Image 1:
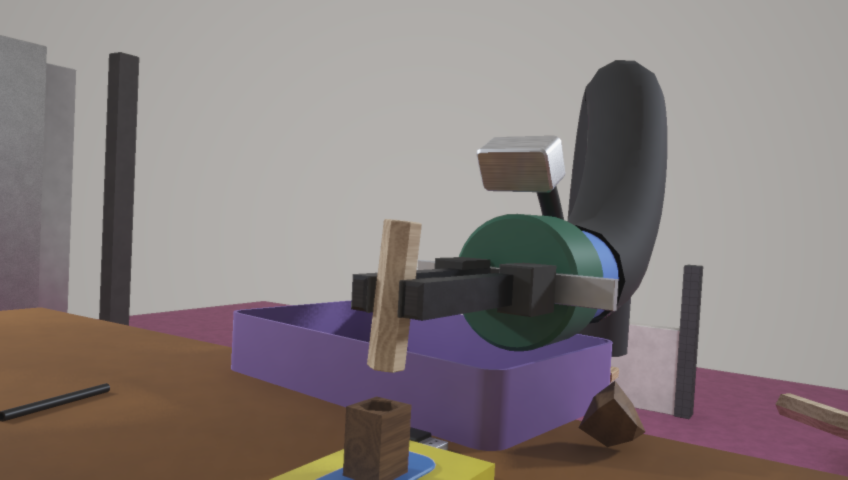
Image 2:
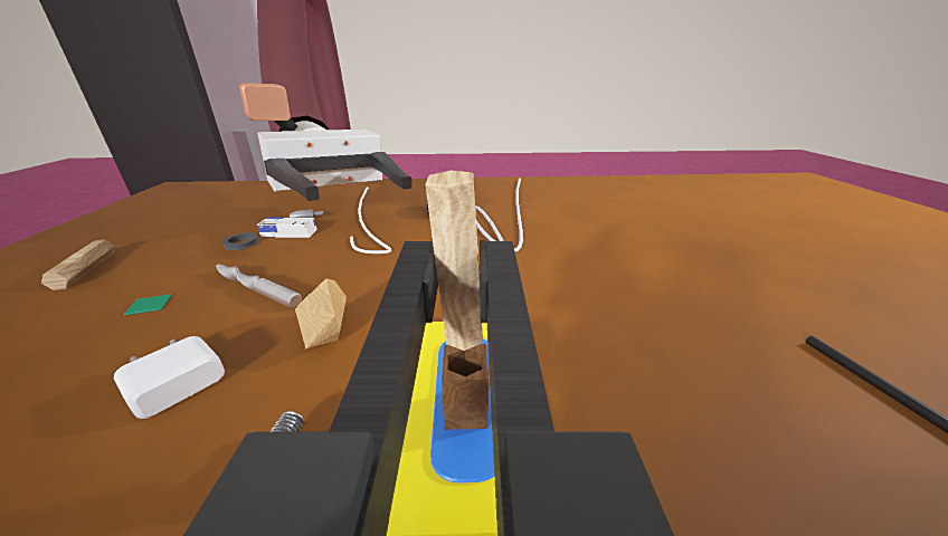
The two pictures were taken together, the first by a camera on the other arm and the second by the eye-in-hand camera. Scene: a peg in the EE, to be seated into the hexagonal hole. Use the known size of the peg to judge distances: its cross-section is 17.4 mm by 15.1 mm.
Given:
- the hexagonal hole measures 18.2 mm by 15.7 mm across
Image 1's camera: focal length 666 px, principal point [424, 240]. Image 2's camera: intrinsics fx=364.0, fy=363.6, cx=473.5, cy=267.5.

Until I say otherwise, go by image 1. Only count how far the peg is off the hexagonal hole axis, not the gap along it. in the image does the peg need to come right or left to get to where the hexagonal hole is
left
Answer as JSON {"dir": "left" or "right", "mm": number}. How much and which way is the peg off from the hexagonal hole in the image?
{"dir": "right", "mm": 2.0}
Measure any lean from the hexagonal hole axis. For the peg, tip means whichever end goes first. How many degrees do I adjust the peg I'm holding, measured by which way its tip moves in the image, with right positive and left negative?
4°
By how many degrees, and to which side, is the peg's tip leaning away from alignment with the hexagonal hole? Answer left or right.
4 degrees, left
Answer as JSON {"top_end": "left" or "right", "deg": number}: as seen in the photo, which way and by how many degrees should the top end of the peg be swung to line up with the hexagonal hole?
{"top_end": "left", "deg": 4}
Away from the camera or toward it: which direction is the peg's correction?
Toward the camera.
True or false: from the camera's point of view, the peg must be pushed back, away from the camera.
False
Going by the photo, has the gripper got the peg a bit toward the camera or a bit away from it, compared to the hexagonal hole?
A bit away from the camera, 3.0 mm.
